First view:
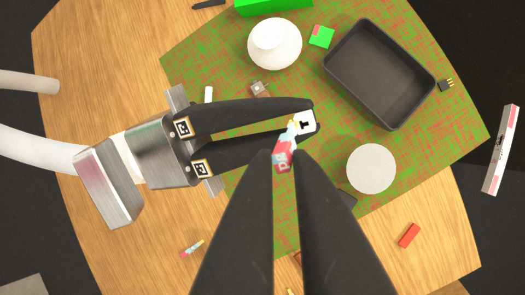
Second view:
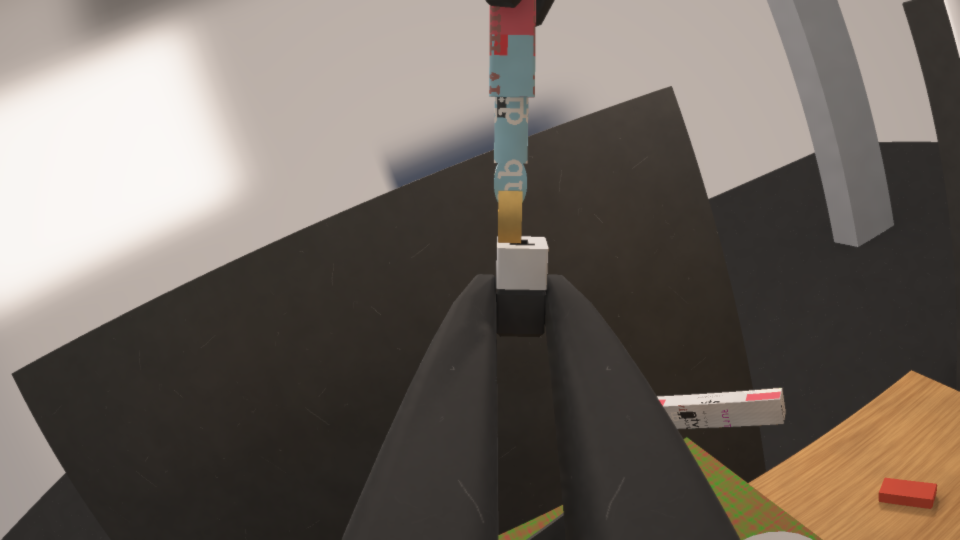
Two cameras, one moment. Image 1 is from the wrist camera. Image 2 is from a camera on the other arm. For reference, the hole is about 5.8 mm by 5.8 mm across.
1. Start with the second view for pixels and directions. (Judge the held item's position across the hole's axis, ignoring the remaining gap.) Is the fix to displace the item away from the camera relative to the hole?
Yes
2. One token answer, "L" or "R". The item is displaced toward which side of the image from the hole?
L
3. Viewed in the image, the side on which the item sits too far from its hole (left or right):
Left
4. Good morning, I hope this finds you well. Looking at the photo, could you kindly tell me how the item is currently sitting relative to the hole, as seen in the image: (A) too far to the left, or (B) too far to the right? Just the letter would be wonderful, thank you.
A
